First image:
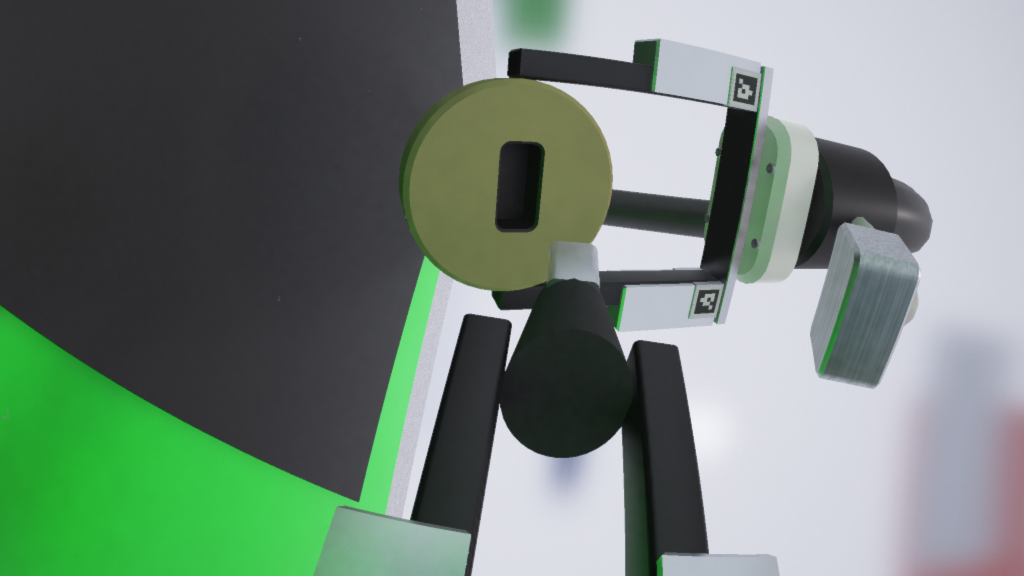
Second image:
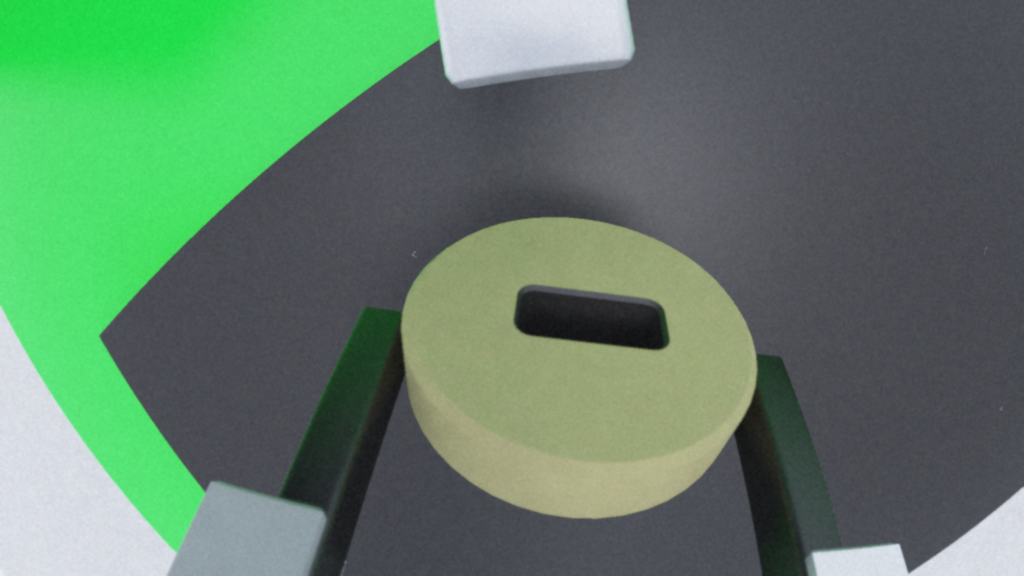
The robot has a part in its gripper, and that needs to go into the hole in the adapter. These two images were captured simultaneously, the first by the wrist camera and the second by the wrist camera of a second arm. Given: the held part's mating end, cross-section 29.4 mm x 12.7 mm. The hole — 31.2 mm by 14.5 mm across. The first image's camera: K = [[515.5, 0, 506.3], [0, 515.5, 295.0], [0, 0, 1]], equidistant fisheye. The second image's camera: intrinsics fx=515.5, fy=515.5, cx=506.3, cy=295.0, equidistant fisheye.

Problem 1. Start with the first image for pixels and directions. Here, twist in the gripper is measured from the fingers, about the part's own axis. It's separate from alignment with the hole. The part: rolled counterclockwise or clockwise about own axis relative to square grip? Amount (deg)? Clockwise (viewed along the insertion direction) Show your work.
Across its leading end, its midline runs from (548, 283) to (591, 286)
Square in the fingers, that would run from (548, 281) to (590, 288)
So it's rolled about 5° counterclockwise
Answer: 5° counterclockwise
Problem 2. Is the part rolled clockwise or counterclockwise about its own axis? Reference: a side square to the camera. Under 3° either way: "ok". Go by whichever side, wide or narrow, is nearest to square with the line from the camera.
Clockwise
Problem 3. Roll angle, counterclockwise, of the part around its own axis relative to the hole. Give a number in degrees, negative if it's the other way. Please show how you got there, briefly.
Across its leading end, its midline runs from (548, 283) to (591, 286)
Matched to the hole, that would run from (548, 281) to (590, 288)
So it's rolled about 4° counterclockwise
Answer: 4
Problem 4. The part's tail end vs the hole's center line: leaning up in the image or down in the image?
Down
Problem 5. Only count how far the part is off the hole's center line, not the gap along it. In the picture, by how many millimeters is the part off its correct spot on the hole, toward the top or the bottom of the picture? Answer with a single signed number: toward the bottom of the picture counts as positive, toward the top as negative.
+16.3 mm
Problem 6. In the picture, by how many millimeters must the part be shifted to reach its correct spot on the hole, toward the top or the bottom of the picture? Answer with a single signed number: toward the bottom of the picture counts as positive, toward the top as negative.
-16.3 mm
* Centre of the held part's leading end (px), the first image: (569, 284)
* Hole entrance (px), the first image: (519, 187)
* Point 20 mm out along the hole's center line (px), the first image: (539, 201)
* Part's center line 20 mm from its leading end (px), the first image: (568, 332)
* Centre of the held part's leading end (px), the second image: (541, 72)
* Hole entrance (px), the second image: (592, 316)
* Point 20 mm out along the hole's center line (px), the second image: (611, 238)
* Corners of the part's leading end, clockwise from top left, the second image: (449, 82), (633, 57), (620, 67), (460, 89)
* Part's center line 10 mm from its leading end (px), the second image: (531, 14)
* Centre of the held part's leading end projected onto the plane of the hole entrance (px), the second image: (516, 306)
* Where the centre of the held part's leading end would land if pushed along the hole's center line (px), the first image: (515, 231)
